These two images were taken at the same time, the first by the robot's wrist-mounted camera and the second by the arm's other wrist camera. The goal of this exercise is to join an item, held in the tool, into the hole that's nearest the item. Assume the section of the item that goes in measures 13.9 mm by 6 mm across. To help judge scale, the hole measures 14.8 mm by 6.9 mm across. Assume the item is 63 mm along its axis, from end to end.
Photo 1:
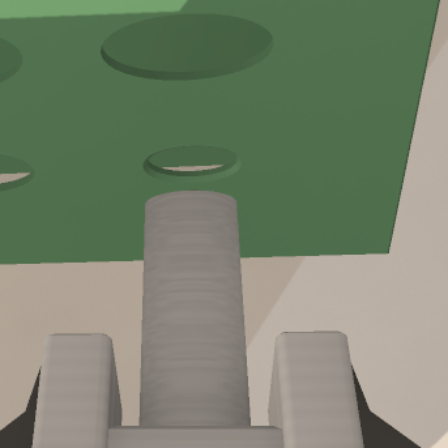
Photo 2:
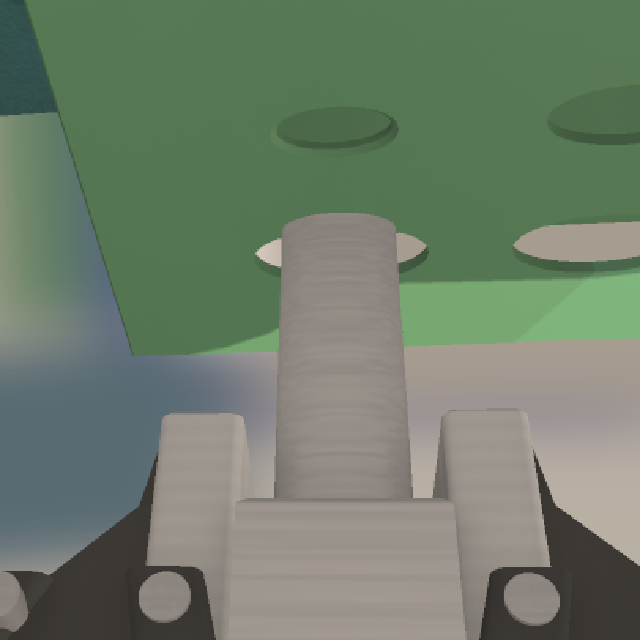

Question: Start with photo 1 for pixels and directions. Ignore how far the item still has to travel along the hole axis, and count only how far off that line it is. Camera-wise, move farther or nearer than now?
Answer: Farther

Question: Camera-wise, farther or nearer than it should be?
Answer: Nearer
